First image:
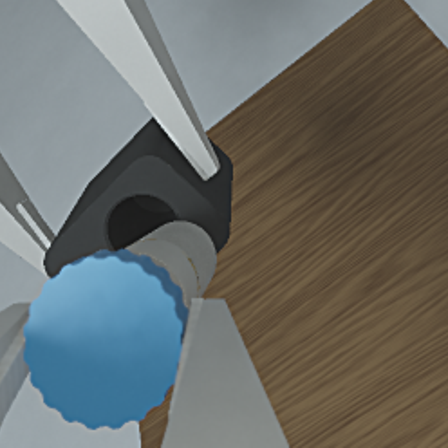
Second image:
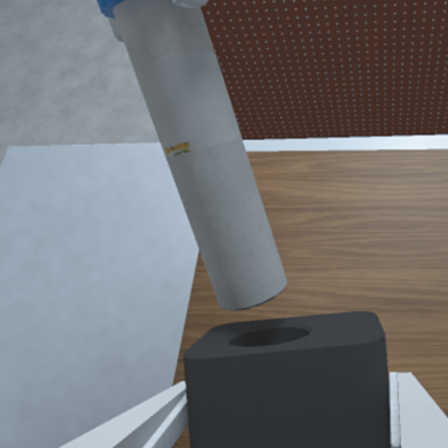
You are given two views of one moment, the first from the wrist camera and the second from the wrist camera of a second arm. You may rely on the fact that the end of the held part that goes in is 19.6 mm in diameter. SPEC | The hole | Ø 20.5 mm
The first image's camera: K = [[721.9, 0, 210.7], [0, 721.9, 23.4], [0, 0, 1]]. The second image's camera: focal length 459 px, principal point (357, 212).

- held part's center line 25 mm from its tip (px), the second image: (226, 212)
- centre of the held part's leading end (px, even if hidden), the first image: (180, 258)
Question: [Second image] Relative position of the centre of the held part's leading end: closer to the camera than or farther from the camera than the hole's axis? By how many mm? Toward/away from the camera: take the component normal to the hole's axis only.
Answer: 11.3 mm farther
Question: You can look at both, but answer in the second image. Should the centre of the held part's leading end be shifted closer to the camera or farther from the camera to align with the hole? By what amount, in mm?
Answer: 11.3 mm closer
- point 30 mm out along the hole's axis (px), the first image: (125, 283)
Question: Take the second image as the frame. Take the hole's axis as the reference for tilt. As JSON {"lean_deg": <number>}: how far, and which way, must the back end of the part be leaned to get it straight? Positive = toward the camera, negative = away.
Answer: {"lean_deg": -12.3}
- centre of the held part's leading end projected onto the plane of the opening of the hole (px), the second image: (257, 326)
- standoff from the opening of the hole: 8.8 mm
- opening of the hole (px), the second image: (269, 334)
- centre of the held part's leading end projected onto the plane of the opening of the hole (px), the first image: (183, 244)
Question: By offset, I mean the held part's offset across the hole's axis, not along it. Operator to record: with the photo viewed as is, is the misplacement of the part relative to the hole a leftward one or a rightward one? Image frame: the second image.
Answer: Leftward
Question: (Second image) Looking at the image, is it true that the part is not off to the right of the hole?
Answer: Yes
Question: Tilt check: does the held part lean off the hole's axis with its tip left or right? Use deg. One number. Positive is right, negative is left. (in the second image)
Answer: 12.9
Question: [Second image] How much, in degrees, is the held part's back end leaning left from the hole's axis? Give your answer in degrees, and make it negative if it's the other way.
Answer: 12.9
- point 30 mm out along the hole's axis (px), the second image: (260, 218)
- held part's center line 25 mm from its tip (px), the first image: (166, 273)
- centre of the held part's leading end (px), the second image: (254, 295)
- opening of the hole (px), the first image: (143, 231)
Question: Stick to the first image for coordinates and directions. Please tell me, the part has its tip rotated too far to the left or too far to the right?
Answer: Too far to the right.
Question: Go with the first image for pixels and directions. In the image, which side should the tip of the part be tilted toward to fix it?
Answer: Left
